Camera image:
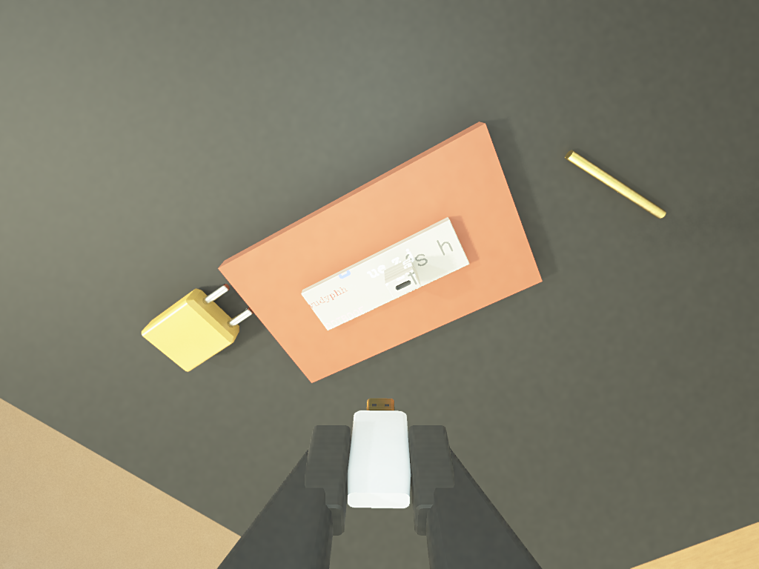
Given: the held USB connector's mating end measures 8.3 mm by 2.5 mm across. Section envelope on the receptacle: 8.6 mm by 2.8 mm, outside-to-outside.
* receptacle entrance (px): (403, 285)
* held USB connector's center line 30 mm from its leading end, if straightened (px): (384, 496)
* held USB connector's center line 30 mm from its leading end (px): (378, 488)
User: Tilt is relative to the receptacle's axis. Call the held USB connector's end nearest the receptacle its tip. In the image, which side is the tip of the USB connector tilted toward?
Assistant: Right
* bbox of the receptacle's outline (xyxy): [395, 280, 411, 290]
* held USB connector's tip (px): (380, 401)
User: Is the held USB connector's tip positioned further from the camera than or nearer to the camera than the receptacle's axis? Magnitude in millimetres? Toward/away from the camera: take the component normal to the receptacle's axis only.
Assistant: nearer, 2.5 mm
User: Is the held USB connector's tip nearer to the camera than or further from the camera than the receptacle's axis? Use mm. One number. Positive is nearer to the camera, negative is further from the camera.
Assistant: 2.5
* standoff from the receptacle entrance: 77.3 mm
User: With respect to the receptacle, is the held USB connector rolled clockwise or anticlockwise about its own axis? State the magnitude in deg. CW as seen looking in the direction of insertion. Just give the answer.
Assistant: clockwise, 27.9°
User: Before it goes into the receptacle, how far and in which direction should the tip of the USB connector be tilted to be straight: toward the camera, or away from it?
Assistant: 5.5° toward the camera
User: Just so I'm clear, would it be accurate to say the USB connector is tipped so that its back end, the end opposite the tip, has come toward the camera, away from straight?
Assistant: Yes
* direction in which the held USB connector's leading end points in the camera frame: [0.02, -0.38, 0.92]
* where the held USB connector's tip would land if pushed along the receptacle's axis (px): (375, 283)
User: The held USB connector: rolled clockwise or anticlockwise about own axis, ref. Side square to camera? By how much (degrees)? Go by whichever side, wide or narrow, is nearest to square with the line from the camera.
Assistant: anticlockwise, 0.9°
